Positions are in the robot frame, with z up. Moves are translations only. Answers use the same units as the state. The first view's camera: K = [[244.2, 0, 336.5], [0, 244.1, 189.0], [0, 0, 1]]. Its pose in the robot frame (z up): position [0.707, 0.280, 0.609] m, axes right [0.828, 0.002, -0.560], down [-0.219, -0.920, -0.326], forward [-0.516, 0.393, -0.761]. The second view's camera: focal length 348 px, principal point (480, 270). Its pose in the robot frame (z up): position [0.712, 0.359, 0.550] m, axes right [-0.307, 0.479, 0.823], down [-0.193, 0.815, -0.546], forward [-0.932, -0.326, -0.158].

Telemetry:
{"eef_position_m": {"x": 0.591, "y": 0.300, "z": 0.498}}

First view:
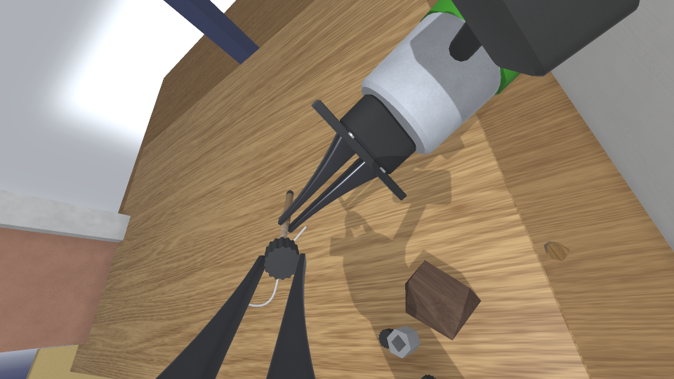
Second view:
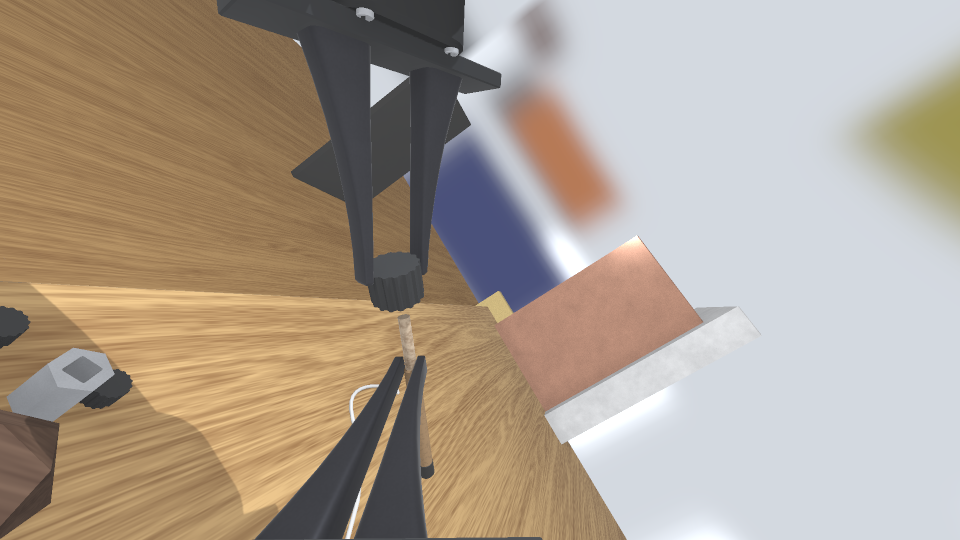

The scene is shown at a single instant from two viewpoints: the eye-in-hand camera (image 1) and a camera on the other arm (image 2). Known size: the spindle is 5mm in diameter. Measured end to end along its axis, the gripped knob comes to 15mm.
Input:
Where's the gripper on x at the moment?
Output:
0.591
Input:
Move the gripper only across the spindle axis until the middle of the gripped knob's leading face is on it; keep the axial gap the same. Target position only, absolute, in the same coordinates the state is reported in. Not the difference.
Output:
{"x": 0.592, "y": 0.301, "z": 0.499}
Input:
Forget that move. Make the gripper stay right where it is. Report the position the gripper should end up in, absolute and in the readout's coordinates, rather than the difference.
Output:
{"x": 0.591, "y": 0.300, "z": 0.498}
